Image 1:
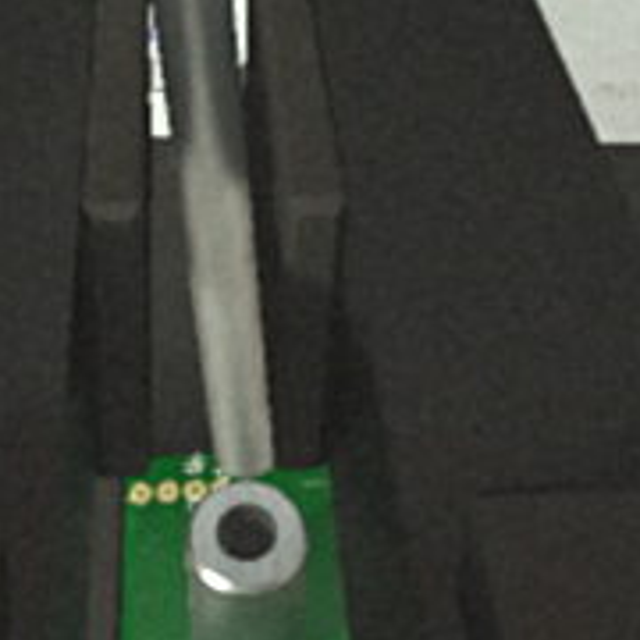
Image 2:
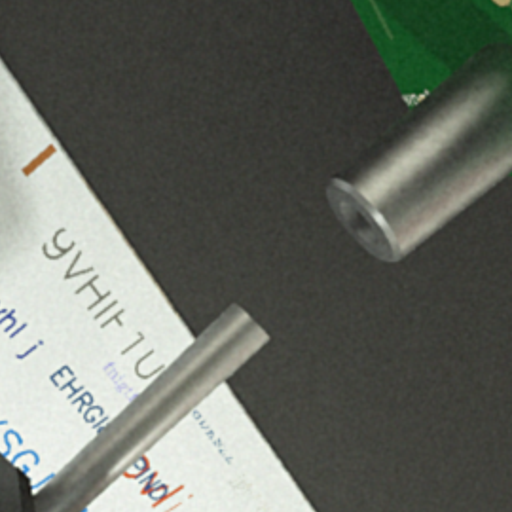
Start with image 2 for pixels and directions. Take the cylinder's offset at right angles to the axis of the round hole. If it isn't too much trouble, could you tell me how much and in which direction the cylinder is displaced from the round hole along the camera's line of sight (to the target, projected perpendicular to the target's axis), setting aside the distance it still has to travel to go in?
1.1 mm toward the camera

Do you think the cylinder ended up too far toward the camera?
Yes

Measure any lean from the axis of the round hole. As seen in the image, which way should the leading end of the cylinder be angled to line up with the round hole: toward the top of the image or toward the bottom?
bottom
